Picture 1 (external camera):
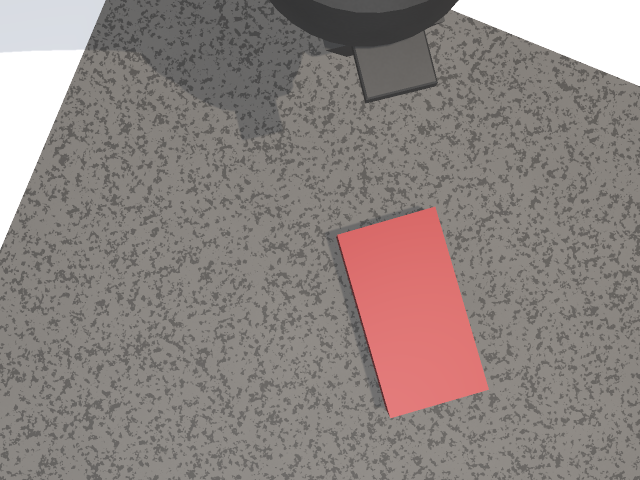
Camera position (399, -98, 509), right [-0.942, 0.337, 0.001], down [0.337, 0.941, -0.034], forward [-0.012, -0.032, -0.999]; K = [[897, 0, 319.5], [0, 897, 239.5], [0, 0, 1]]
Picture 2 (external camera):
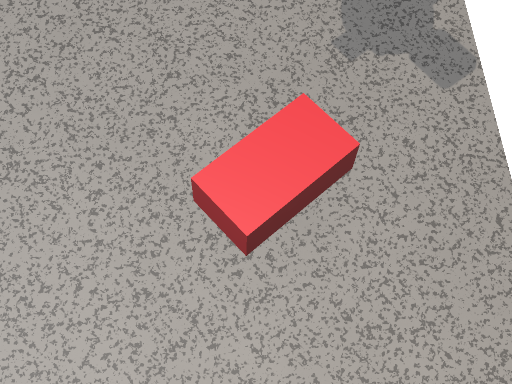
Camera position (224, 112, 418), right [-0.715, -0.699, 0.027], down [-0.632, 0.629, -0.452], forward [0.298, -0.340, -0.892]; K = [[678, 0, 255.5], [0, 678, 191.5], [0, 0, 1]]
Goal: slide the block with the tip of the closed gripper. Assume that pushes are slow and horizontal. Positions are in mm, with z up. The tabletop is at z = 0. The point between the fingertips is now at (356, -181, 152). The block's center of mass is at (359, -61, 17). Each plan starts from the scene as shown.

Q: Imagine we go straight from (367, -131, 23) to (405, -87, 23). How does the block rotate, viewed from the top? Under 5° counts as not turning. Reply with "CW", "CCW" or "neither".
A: CCW

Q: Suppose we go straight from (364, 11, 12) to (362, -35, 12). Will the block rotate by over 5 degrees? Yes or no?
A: No

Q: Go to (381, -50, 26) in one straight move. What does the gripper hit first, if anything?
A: The block

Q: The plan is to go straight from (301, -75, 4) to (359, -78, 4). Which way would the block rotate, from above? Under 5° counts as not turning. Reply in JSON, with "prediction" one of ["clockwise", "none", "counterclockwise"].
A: {"prediction": "counterclockwise"}

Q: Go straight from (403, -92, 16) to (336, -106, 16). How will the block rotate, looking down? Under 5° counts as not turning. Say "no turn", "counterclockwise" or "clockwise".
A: clockwise

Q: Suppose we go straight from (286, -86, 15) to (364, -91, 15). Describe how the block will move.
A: It slides, and turns counterclockwise by about 35° (seen from above).

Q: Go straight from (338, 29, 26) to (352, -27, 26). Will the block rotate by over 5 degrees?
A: No.

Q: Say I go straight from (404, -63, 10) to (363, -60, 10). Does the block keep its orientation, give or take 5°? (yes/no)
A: yes

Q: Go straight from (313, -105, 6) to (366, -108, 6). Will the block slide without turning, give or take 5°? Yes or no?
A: No

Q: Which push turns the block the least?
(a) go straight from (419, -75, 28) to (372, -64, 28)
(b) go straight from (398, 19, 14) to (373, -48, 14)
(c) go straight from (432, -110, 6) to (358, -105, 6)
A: (a)

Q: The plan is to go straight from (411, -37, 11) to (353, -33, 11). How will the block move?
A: It slides, and turns counterclockwise by about 35° (seen from above).
